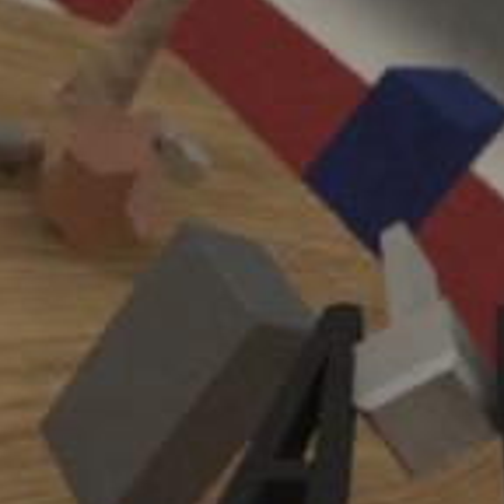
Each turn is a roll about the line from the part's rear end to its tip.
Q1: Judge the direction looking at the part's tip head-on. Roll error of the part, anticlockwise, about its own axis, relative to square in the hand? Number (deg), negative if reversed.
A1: -30
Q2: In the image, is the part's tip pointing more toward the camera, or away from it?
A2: away
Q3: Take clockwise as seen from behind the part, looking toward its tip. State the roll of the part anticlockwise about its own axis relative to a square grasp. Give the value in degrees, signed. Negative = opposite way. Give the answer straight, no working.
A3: 30
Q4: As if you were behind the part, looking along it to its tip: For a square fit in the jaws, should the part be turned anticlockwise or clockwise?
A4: clockwise
